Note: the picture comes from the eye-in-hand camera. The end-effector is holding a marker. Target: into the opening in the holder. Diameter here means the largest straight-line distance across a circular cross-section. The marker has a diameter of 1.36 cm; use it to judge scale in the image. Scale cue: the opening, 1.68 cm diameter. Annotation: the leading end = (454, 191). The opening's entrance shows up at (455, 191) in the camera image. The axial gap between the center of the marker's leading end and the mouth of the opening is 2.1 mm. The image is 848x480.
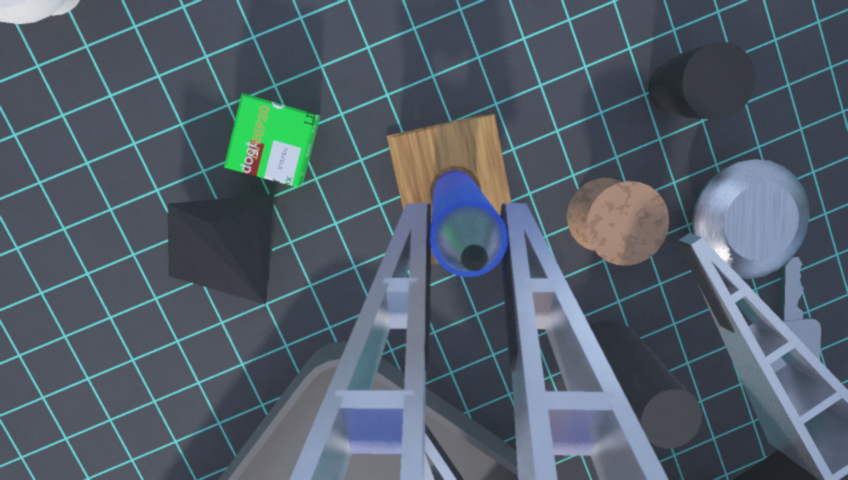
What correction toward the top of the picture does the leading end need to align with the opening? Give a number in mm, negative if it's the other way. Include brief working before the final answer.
Leading end at (454, 191), opening at (455, 191)
Gap along the axis ≈ 2.1 mm
Pushed straight in, it lands at (453, 190)
Its miss has a component of 1.5 px toward the top of the picture
Scale that way ≈ 3.07 px/mm
Offset = 1.5 / 3.07 = 0.5 mm
Answer: -0.5
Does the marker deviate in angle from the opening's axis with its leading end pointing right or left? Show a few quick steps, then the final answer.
Leading end at (454, 191)
50 mm back along its center line: (459, 208)
If it were straight, that would be at (482, 209)
The difference has a component of 22.6 px left
At about 3.99 px/mm, that's 22.6 / 3.99 = 5.7 mm
Its back end leans asin(5.7 / 50) = 7° that way, so its leading end points right
Answer: Right
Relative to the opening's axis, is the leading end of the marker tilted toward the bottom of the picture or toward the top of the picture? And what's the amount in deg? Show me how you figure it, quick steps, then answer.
Leading end at (454, 191)
50 mm back along its center line: (459, 208)
If it were straight, that would be at (482, 209)
The difference has a component of 1.8 px toward the top of the picture
At about 4.01 px/mm, that's 1.8 / 4.01 = 0.4 mm
Its back end leans asin(0.4 / 50) = 0° that way
Answer: 0°
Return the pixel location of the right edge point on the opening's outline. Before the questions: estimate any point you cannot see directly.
(481, 191)
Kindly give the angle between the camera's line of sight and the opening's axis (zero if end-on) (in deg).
10°
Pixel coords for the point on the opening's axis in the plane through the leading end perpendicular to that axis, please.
(456, 192)
